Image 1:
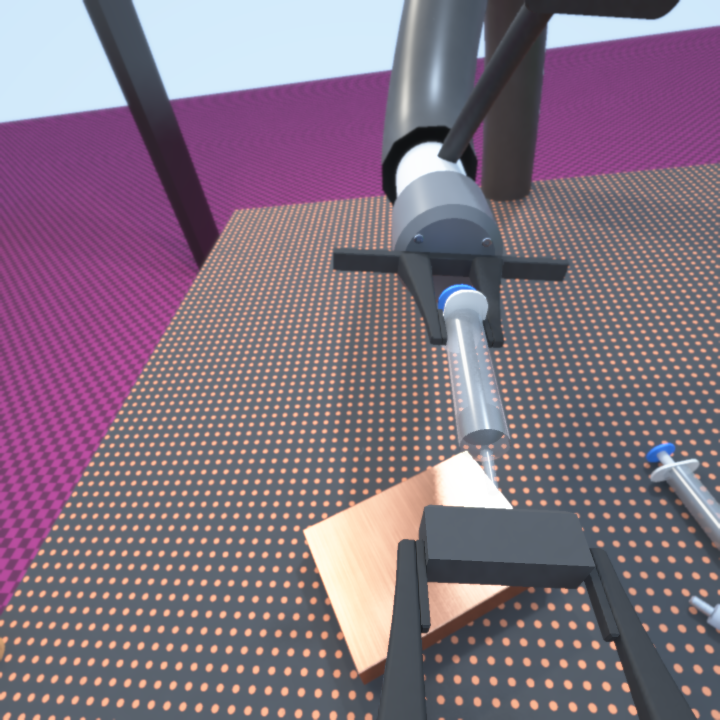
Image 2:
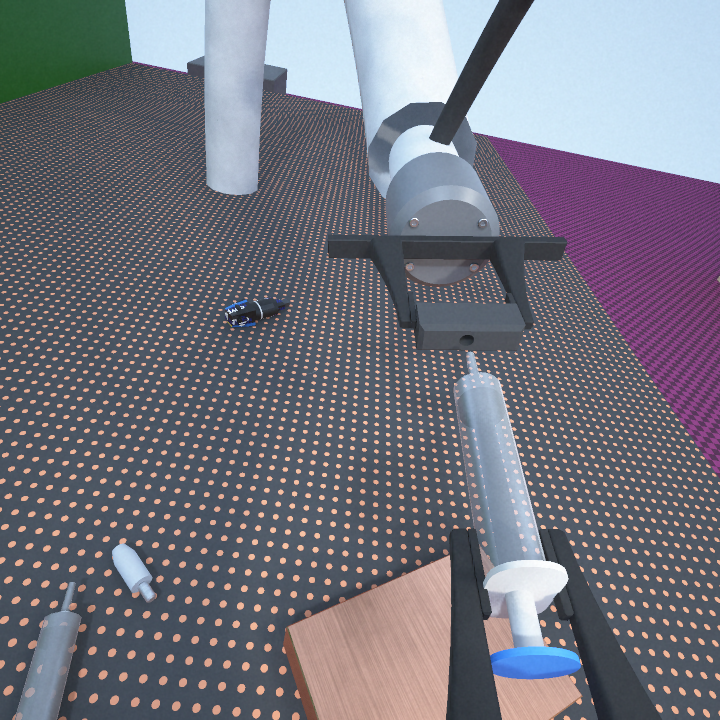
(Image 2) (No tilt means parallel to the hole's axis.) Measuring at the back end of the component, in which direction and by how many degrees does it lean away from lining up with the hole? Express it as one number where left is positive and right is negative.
+2°
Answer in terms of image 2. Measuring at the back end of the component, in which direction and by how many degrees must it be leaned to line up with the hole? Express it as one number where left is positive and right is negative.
-2°
